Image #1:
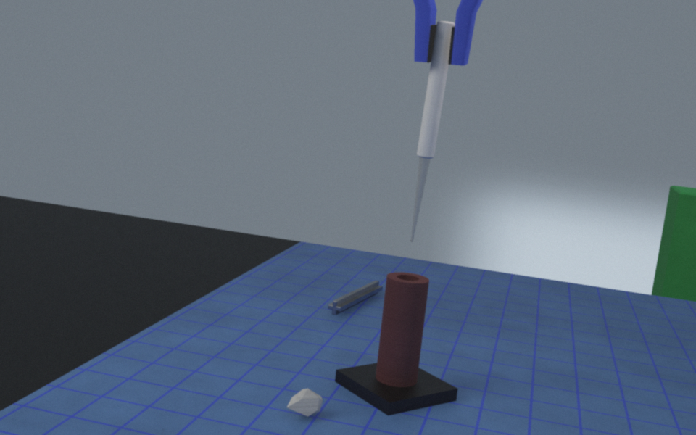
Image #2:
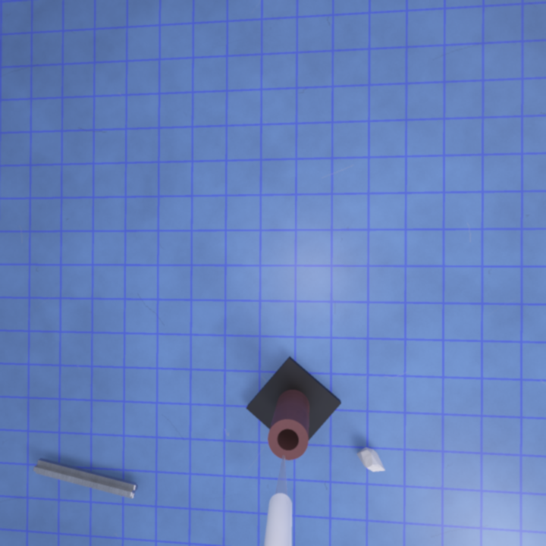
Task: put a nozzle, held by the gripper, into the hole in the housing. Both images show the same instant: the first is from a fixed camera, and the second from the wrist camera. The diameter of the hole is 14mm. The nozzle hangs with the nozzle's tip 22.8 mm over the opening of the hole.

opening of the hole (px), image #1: (408, 277)
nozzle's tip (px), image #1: (411, 241)
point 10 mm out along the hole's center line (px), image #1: (409, 262)
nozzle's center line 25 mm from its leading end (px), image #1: (418, 202)
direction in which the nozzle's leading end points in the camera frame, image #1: [-0.13, 0.96, 0.23]
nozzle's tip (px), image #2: (283, 456)
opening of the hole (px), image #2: (288, 439)
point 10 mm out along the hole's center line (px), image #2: (287, 446)
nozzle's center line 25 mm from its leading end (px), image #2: (282, 475)
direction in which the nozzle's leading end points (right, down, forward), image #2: [0.05, 0.05, 1.00]
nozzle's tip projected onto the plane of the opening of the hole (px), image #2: (286, 440)
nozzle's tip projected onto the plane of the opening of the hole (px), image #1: (407, 277)
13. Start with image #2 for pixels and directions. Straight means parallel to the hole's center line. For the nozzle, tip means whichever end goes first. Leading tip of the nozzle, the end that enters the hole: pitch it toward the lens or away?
Toward the lens
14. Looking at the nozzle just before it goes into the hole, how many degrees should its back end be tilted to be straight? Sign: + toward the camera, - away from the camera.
-3°
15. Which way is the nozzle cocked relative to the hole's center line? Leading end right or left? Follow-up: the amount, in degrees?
2° left
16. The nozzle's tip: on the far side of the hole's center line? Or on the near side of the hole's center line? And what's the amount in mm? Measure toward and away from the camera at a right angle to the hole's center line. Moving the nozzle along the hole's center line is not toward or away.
0.6 mm to the far side
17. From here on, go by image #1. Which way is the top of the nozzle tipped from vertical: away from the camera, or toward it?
toward
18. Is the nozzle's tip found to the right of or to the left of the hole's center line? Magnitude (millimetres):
0.3 mm left
